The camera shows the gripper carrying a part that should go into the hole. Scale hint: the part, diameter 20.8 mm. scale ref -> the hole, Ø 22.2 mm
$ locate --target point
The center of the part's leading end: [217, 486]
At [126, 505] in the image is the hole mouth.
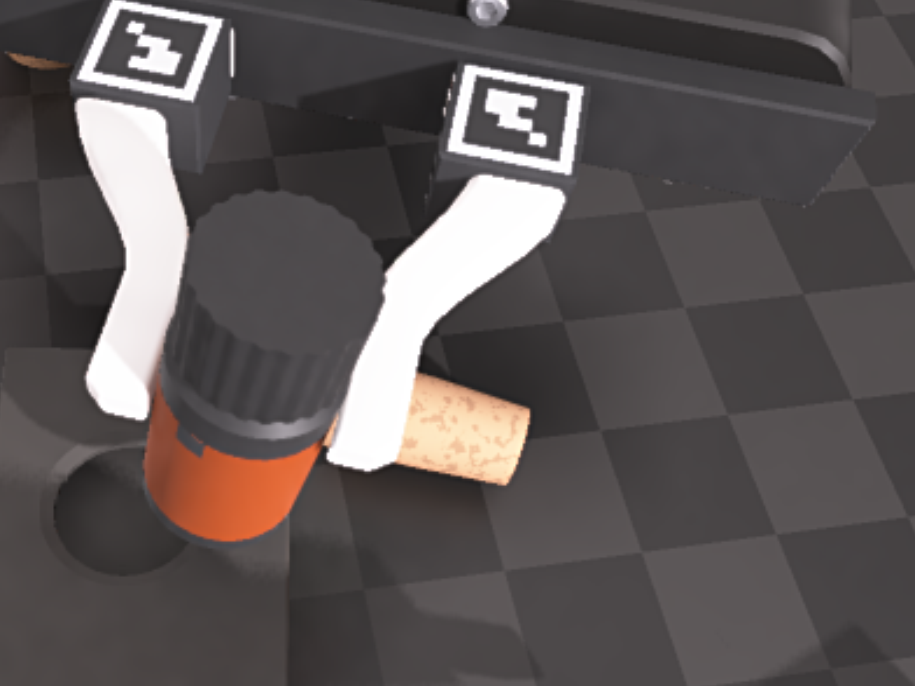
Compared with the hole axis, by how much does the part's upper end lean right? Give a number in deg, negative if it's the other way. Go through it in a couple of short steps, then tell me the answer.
Lower end at [217, 486]
30 mm back along its center line: [258, 357]
If it were straight, that would be at [213, 358]
The difference has a component of 45.2 px right
At about 9.21 px/mm, that's 45.2 / 9.21 = 4.9 mm
Its upper end leans asin(4.9 / 30) = 9° that way, so its lower end points left
=> 9

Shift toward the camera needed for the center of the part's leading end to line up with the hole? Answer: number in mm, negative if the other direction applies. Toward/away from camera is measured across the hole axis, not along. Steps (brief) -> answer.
Lower end at [217, 486], hole at [126, 505]
Gap along the axis ≈ 12.7 mm
Pushed straight in, it lands at [218, 525]
Its miss has a component of 31.6 px toward the camera
Scale that way ≈ 6.01 px/mm
Offset = 31.6 / 6.01 = 5.3 mm
=> -5.3
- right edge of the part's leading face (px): [275, 483]
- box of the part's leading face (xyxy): [156, 433, 276, 541]
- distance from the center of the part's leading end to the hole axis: 14.2 mm
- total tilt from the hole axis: 9°
